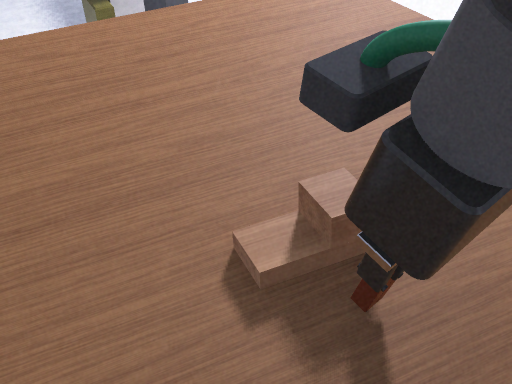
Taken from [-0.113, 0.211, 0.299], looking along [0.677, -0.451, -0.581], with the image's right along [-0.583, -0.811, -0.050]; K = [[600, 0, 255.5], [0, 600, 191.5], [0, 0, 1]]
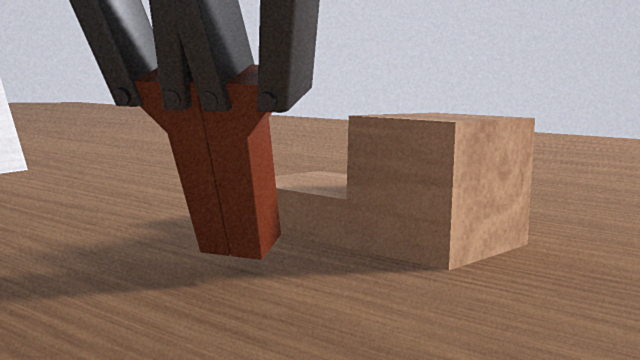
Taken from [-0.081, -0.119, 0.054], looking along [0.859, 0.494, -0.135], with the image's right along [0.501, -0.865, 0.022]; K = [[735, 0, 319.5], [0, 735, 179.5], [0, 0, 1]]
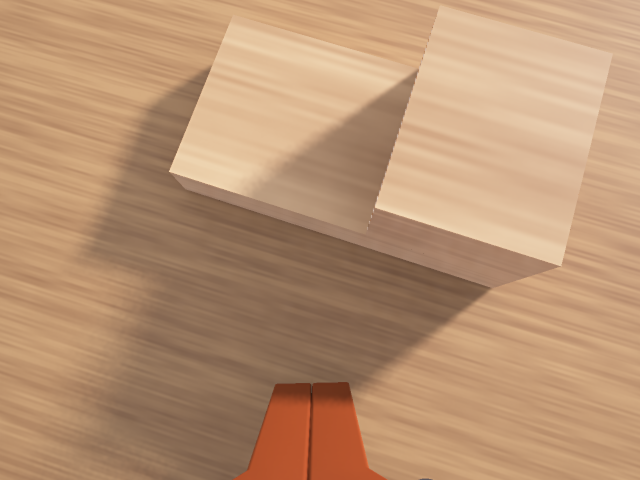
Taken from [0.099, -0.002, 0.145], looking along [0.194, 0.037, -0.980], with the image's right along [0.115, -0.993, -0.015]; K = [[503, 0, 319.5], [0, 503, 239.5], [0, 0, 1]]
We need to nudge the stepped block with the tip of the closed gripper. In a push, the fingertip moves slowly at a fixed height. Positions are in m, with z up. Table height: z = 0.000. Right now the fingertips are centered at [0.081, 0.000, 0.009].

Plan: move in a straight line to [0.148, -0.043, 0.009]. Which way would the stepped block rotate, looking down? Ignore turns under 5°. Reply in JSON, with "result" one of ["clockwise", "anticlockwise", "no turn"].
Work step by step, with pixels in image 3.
The push goes from [312, 407] to [491, 180].
In image 3, it goes mostly up.
The center of mass is at [405, 151]. Projected to the push's height, it's at [401, 161].
The push's line passes right of the center of mass.
Pushing up, right of the center of mass, turns it counterclockwise.
Answer: {"result": "anticlockwise"}

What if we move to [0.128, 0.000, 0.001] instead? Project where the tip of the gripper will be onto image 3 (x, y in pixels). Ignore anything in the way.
[332, 237]

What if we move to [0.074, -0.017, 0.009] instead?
[375, 447]
